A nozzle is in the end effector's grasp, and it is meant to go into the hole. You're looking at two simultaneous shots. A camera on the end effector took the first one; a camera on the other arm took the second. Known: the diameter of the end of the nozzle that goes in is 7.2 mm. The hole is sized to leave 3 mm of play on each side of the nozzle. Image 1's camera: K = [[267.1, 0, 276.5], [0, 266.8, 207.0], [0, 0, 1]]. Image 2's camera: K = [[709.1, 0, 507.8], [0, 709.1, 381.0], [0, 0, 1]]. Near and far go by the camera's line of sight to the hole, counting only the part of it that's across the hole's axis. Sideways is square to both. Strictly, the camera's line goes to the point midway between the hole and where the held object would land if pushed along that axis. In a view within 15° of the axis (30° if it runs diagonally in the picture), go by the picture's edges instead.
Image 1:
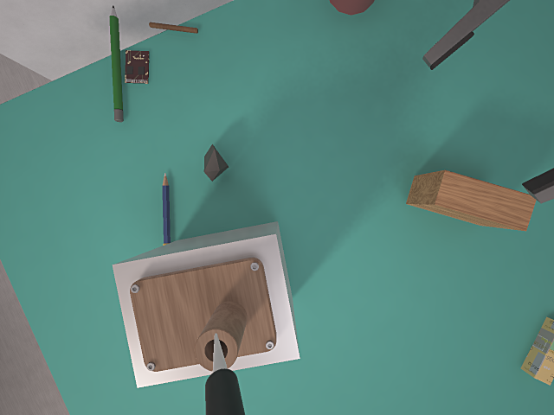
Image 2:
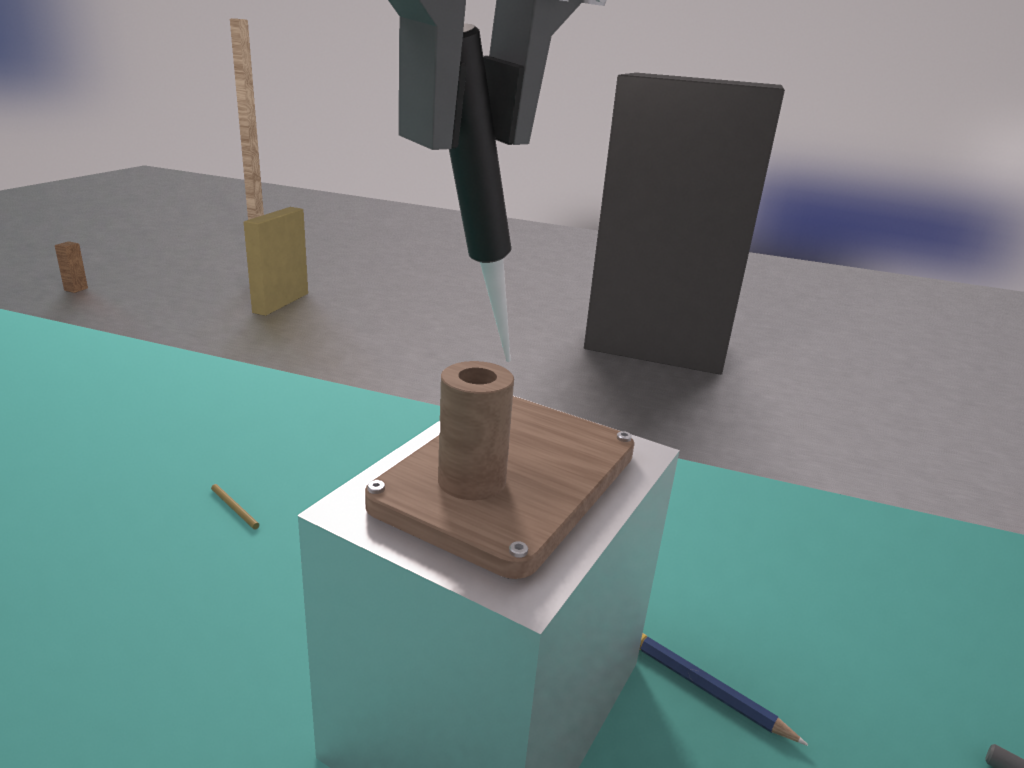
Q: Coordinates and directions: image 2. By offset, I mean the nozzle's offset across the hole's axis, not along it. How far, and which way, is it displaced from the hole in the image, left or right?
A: 10 mm right
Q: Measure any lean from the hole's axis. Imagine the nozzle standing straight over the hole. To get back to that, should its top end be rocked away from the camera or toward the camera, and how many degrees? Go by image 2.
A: Away from the camera, 12.5 degrees.
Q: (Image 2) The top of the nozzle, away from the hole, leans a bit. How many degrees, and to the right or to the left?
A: 11.4° to the left
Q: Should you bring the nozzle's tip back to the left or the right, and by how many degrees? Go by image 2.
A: The left, 11.4°
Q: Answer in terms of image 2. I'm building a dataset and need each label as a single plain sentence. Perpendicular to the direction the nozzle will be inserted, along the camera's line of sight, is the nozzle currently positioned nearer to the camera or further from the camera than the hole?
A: It is positioned nearer to the camera.
